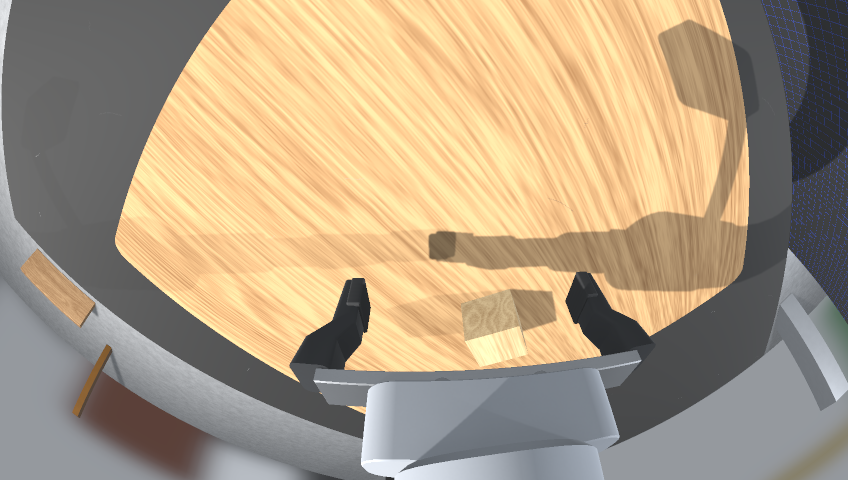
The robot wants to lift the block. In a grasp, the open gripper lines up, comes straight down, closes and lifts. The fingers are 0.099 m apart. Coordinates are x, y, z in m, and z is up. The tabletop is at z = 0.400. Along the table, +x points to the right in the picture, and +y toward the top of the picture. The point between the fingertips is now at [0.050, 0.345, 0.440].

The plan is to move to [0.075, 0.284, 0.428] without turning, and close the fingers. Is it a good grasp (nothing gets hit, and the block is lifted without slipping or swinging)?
Yes.
